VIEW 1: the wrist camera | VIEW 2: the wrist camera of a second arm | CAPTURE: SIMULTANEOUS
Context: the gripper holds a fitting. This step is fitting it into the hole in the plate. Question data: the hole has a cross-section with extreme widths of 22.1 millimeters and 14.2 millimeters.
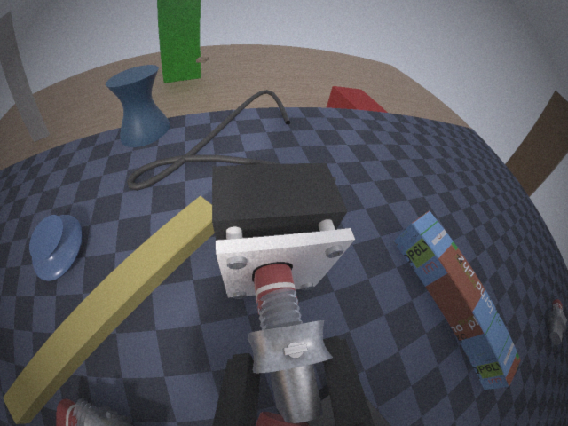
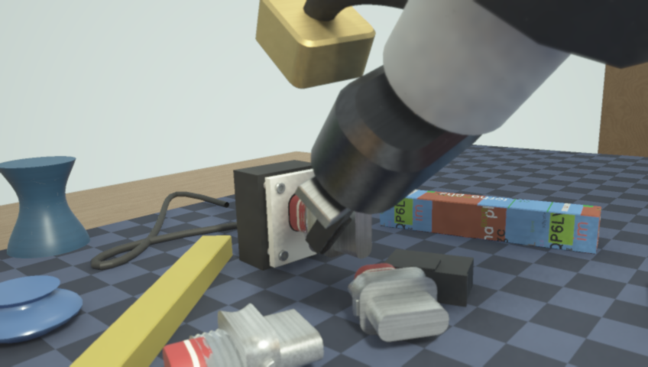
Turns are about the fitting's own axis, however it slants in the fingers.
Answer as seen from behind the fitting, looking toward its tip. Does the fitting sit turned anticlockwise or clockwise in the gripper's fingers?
clockwise

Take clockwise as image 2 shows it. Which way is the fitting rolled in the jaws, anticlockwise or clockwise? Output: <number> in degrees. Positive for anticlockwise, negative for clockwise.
-18.9
